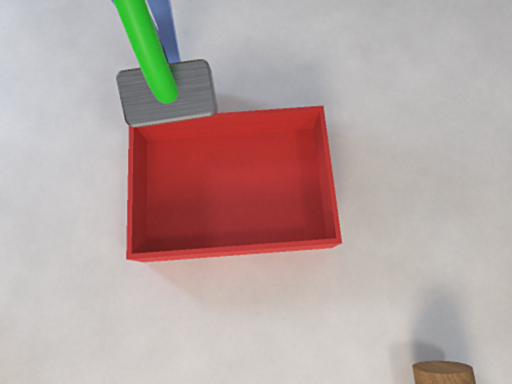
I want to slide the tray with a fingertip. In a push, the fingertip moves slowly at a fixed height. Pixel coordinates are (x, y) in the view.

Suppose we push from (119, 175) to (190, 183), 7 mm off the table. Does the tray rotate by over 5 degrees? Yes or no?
No
